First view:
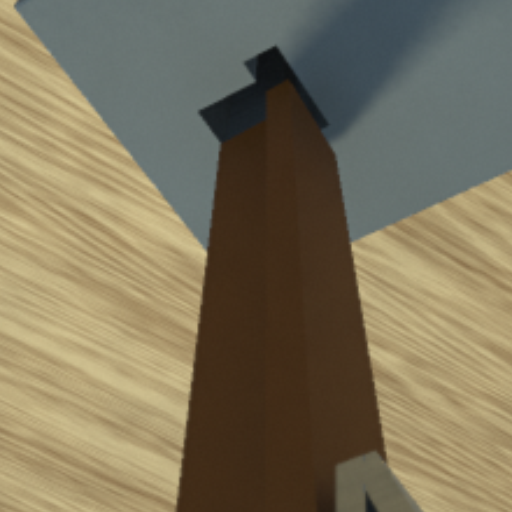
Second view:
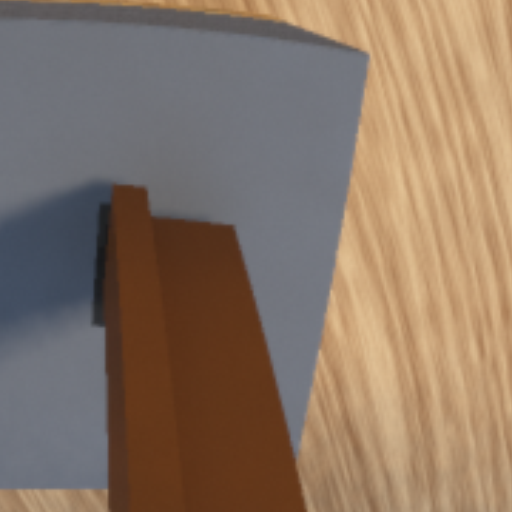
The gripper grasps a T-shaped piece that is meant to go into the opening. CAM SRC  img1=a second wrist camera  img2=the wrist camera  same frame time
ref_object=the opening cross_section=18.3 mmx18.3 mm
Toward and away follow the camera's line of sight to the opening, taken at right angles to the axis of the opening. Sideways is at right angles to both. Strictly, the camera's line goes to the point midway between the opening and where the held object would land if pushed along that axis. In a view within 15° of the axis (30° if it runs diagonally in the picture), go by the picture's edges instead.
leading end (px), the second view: (169, 243)
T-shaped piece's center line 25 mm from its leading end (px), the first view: (272, 211)
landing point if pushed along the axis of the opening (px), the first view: (271, 129)
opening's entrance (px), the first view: (257, 109)
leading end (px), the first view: (271, 139)
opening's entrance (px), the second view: (162, 268)
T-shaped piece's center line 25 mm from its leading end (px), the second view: (183, 335)
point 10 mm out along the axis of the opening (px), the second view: (176, 293)
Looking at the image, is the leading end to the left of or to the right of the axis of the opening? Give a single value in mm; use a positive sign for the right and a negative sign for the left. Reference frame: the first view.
3
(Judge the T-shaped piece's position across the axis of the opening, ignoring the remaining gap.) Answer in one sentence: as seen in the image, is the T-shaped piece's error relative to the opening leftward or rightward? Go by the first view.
Its error is rightward.
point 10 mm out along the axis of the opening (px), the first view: (256, 142)
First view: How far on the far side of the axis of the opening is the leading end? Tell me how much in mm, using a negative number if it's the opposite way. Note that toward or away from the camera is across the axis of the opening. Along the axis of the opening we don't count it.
4
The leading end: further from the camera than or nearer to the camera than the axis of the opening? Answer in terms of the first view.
further
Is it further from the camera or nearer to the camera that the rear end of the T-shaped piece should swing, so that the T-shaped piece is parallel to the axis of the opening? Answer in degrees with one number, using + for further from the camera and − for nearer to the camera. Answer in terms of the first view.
10
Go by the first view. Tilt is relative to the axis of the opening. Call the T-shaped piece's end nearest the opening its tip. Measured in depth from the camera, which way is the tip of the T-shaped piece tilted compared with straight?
Away from the camera
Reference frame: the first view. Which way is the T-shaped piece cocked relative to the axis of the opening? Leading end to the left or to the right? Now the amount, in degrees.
0°
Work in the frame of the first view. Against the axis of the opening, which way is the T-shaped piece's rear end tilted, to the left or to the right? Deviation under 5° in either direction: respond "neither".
neither
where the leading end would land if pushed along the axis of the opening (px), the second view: (165, 236)
